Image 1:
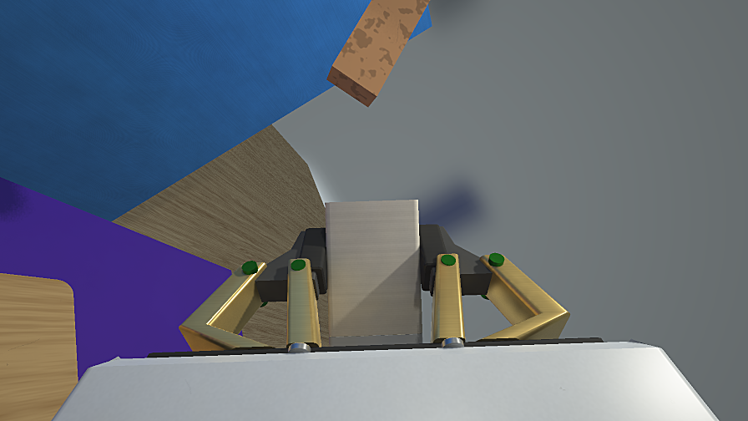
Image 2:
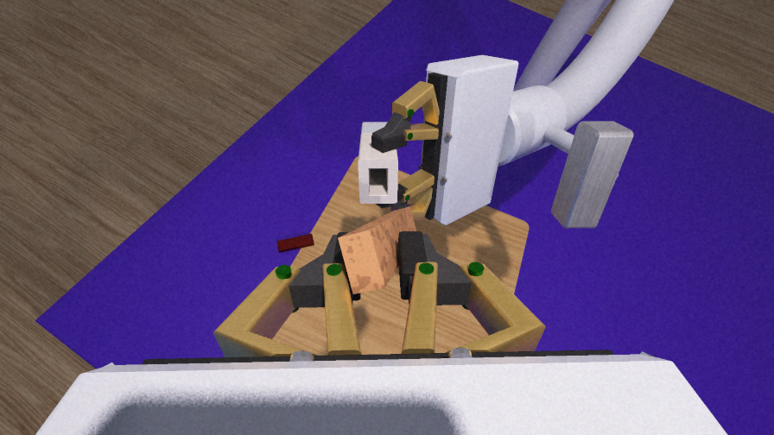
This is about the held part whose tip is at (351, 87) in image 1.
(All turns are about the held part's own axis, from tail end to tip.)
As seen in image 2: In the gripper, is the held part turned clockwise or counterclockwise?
counterclockwise
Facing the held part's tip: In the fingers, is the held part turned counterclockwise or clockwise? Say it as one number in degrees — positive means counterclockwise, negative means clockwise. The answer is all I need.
-14
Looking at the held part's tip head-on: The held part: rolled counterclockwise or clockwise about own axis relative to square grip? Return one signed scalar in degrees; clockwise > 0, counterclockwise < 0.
14
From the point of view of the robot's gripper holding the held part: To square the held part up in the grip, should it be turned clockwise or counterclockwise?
clockwise
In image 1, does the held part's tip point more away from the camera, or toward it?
toward
